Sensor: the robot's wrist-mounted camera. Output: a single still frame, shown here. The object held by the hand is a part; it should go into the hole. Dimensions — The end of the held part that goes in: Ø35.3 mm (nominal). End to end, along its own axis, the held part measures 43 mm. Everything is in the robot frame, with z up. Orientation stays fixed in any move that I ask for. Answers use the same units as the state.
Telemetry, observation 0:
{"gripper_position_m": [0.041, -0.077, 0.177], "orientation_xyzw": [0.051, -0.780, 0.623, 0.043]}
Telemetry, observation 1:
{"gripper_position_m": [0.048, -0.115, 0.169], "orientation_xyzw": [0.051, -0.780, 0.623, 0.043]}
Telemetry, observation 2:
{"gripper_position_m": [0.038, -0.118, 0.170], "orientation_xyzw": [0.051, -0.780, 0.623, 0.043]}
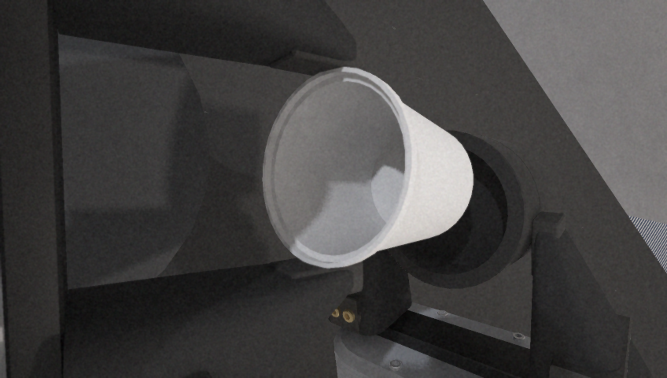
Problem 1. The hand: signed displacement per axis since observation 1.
[-0.010, -0.003, 0.001]
